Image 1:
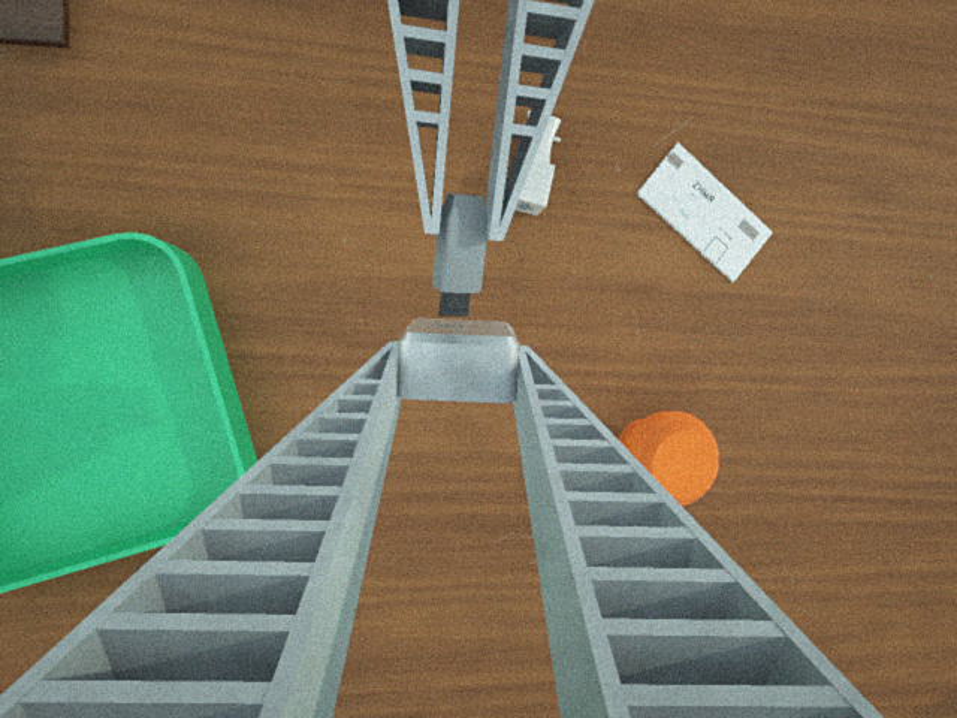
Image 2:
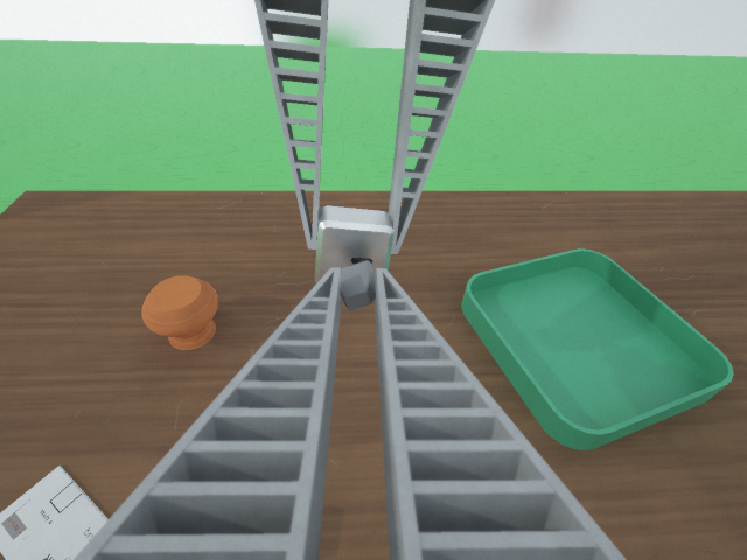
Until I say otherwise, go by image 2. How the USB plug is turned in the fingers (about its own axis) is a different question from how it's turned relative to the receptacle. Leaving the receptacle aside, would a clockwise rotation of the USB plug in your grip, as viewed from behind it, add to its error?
No
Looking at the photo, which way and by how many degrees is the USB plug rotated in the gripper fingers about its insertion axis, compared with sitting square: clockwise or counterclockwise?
counterclockwise, 20°
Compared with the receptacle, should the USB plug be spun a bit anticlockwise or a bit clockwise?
clockwise
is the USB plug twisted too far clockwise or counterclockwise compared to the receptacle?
counterclockwise
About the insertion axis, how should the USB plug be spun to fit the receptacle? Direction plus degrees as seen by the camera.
CW 26°
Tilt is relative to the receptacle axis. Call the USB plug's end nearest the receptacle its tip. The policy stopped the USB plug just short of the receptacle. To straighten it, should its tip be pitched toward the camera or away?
Its tip should be pitched toward the camera.
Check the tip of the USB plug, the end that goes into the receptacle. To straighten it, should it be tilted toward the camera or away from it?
Toward the camera
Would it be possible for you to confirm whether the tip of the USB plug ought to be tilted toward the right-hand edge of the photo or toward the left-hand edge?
It ought to be tilted toward the left-hand edge.
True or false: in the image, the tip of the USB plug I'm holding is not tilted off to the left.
True
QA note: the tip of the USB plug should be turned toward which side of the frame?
Left
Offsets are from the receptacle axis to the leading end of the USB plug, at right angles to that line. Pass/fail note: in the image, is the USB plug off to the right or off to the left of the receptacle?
Off to the left
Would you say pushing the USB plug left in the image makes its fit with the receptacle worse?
Yes
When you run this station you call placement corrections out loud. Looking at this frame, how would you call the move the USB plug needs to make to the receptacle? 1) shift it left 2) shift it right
2
